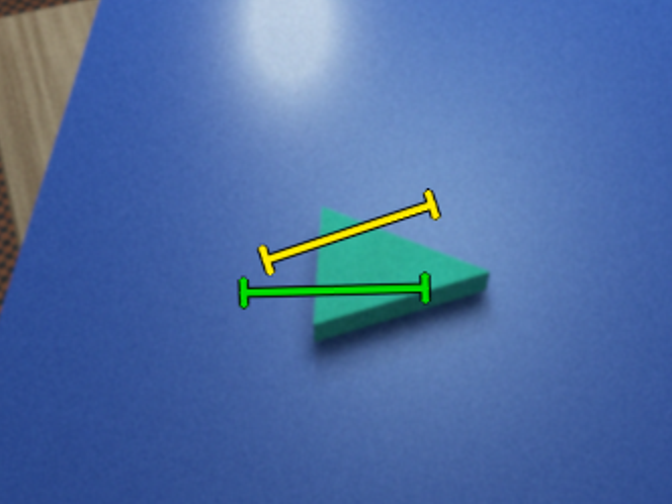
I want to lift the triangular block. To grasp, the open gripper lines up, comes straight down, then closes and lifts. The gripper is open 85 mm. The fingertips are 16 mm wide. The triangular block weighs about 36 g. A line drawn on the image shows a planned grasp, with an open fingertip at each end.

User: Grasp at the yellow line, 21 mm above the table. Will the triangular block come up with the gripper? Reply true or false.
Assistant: false
